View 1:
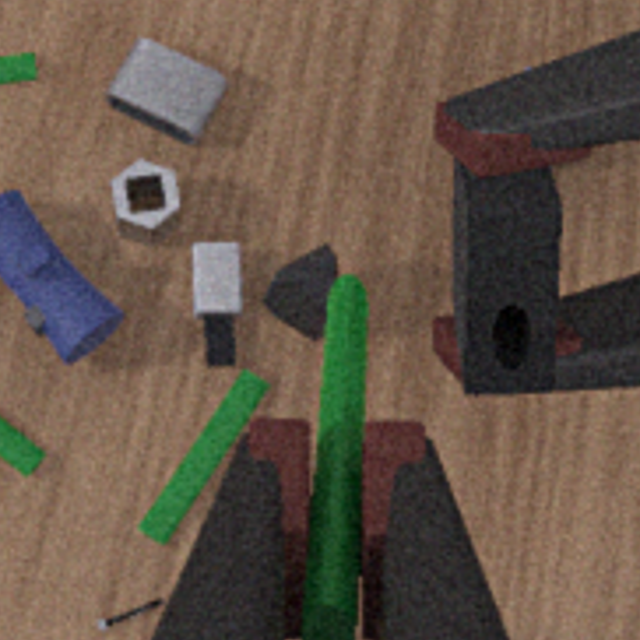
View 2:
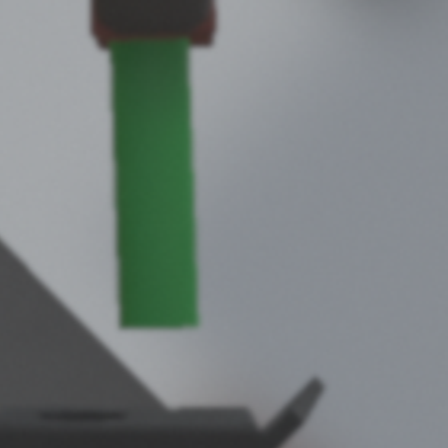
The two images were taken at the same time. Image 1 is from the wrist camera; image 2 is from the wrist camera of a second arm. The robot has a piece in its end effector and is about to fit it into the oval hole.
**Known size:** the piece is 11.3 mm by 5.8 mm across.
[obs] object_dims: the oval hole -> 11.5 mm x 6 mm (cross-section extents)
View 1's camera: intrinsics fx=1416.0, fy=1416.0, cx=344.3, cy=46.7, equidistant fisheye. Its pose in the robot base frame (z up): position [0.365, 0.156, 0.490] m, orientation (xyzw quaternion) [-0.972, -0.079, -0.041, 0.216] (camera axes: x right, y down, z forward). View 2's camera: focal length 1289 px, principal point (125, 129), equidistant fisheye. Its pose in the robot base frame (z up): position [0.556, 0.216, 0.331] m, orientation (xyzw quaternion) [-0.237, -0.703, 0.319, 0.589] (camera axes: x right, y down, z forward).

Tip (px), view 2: (159, 327)
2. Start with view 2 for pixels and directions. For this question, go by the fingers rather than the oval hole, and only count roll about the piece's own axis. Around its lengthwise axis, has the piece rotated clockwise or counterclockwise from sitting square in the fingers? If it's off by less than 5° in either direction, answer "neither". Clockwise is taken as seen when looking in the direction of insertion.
neither
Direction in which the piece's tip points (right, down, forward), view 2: [0.03, 1.00, -0.06]
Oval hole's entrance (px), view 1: (511, 337)
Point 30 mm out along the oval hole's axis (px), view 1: (532, 451)
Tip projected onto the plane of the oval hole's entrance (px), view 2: (158, 385)
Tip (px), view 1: (348, 308)
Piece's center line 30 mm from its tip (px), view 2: (151, 111)
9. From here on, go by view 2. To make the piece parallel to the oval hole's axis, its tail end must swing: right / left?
Right
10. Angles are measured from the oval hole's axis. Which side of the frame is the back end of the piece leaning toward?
Left
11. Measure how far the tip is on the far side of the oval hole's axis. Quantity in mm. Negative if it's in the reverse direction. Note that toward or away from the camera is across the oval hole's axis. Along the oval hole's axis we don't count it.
24.3
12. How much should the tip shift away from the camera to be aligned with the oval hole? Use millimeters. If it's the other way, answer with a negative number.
-24.3
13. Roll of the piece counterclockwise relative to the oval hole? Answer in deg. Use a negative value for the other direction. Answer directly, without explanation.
-2
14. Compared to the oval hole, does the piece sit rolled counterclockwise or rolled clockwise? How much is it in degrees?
Clockwise, 2°
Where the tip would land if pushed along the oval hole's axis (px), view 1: (348, 281)
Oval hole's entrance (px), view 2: (81, 416)
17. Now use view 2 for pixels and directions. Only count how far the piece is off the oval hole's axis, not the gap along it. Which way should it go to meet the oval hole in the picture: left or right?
Left
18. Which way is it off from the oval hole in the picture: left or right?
Right
